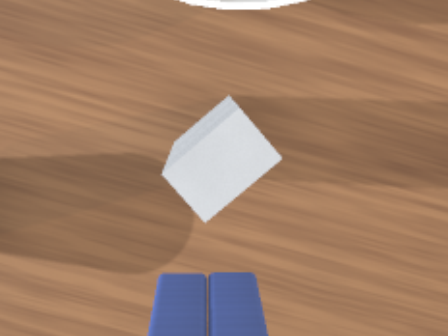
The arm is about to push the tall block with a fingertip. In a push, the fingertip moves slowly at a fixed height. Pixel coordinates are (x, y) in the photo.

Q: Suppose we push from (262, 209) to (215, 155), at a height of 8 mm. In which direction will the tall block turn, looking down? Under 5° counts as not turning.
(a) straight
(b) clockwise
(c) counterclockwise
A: b
